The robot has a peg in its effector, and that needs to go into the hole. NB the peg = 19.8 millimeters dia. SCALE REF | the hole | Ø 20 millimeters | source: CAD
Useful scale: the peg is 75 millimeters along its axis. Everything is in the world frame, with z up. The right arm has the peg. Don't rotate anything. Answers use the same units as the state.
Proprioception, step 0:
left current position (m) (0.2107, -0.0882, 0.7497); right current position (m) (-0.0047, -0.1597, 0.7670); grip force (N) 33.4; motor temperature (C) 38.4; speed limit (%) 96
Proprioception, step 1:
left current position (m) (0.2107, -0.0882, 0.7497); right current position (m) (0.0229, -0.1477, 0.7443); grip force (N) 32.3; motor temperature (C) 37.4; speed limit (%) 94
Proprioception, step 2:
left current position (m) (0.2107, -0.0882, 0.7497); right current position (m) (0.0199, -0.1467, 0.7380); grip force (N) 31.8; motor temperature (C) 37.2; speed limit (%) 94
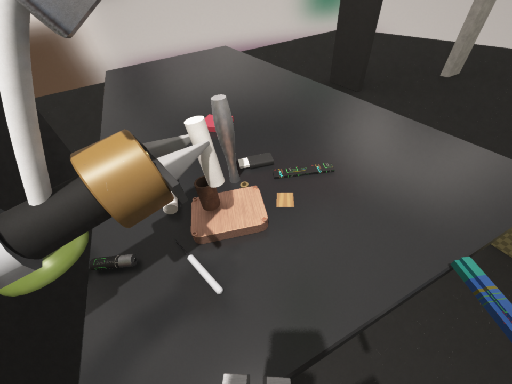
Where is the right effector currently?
(0.0199, -0.1467, 0.7380)

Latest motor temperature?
37.2 C

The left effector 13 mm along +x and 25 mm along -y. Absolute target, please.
(0.2237, -0.1132, 0.7497)
